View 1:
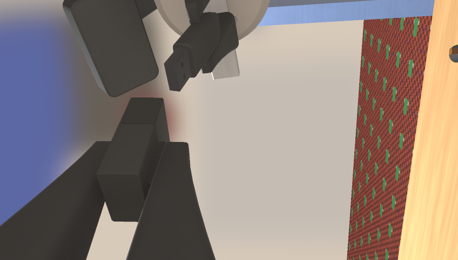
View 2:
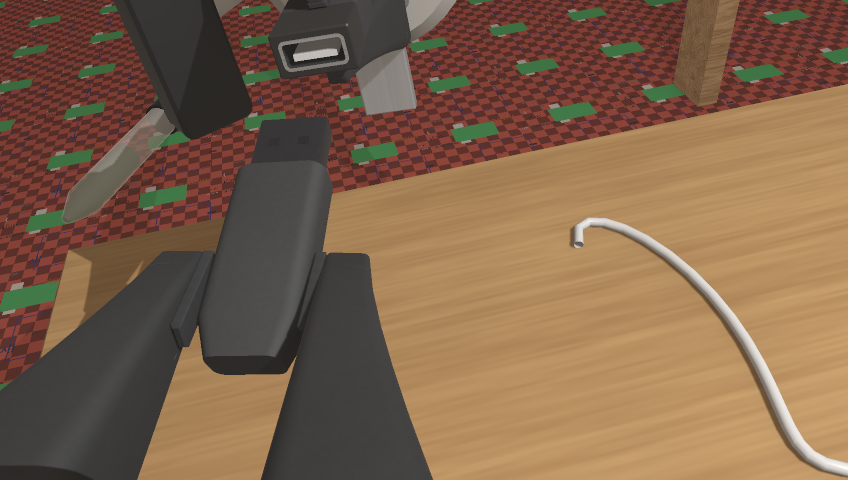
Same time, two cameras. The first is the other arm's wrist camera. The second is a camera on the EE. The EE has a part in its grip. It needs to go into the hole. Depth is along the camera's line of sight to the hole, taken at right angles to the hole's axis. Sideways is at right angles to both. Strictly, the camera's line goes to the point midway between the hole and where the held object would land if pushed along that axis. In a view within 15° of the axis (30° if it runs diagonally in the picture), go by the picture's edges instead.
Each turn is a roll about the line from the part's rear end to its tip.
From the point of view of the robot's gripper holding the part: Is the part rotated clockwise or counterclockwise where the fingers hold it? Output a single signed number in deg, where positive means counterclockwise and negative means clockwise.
6
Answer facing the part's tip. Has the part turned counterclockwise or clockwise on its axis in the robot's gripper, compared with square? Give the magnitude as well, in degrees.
6 degrees clockwise
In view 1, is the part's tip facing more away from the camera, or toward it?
toward
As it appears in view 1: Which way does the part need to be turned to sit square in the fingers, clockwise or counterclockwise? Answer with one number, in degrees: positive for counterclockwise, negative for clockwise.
6
